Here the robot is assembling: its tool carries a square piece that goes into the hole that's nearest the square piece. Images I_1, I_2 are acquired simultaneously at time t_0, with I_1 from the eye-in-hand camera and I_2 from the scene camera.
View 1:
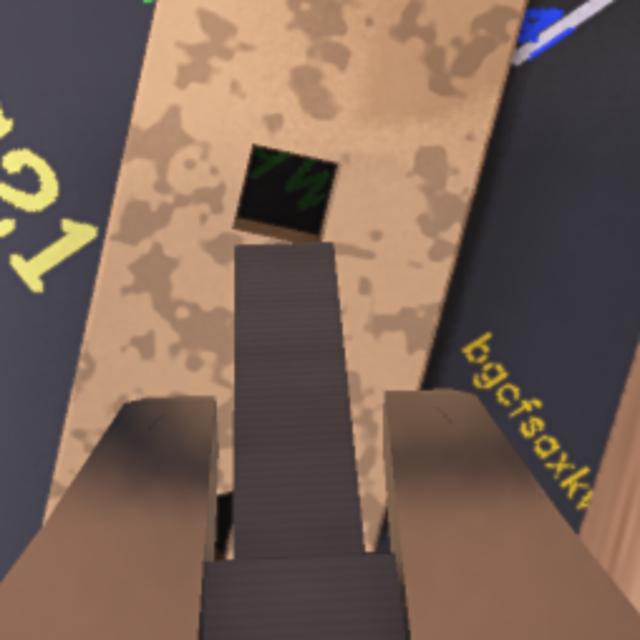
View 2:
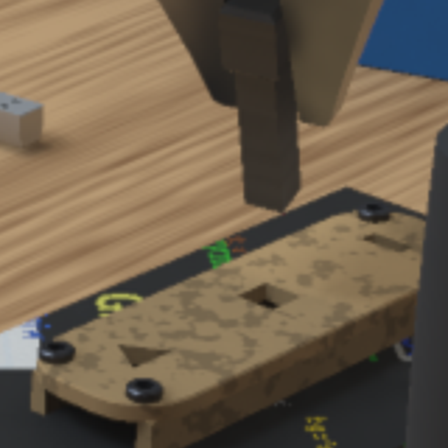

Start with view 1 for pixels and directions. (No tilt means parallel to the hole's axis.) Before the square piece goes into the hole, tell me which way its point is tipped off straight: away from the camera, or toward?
Toward
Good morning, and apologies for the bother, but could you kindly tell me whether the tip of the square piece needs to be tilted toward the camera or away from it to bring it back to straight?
Away
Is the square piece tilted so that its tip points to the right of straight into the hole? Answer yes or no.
no
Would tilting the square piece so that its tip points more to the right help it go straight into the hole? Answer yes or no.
yes
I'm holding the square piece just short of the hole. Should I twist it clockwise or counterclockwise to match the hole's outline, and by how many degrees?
Clockwise, 14 degrees.
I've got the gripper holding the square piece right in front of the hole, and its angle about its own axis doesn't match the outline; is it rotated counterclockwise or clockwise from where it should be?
It's rotated 14° counterclockwise from where it should be.
